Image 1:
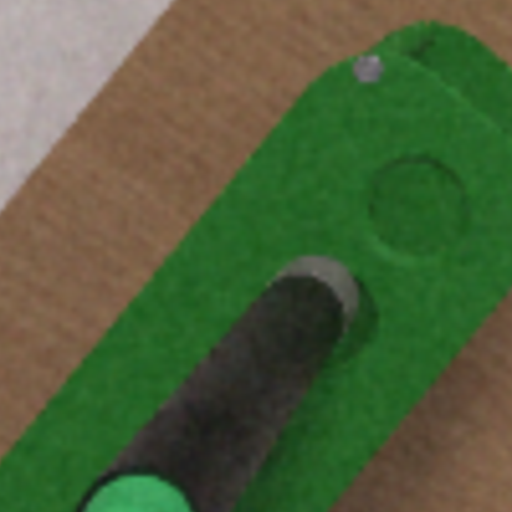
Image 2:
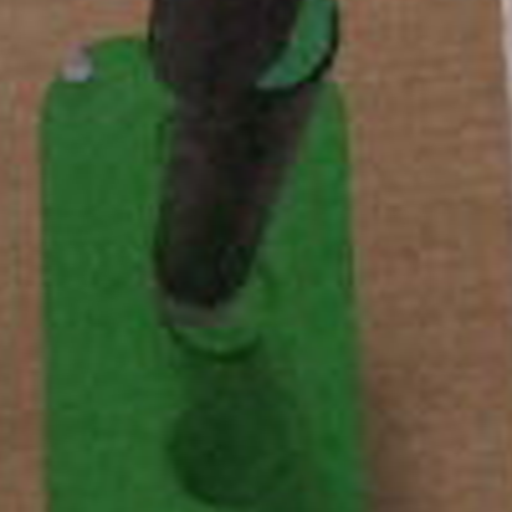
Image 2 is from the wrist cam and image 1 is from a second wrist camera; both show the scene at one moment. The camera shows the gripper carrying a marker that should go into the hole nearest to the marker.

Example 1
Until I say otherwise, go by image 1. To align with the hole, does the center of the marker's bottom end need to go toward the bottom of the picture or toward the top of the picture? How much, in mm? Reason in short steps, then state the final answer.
Leading end at (315, 297), hole at (323, 322)
Gap along the axis ≈ 0.8 mm
Pushed straight in, it lands at (316, 296)
Its miss has a component of 26.2 px toward the top of the picture
Scale that way ≈ 6.74 px/mm
Offset = 26.2 / 6.74 = 3.9 mm
=> 3.9 mm down
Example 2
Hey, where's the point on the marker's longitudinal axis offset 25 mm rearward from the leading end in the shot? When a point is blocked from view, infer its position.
(275, 350)
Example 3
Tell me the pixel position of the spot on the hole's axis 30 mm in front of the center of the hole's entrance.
(263, 391)
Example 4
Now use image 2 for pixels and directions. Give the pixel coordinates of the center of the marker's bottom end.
(194, 283)
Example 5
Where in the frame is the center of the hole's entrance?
(219, 300)
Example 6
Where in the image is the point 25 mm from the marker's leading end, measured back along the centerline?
(210, 227)
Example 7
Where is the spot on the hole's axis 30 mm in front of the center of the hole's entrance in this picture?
(232, 244)
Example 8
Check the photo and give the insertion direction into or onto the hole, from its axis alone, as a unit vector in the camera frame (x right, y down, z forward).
[0.05, 0.16, 0.99]
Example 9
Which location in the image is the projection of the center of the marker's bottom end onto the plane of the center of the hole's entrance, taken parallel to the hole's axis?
(194, 284)
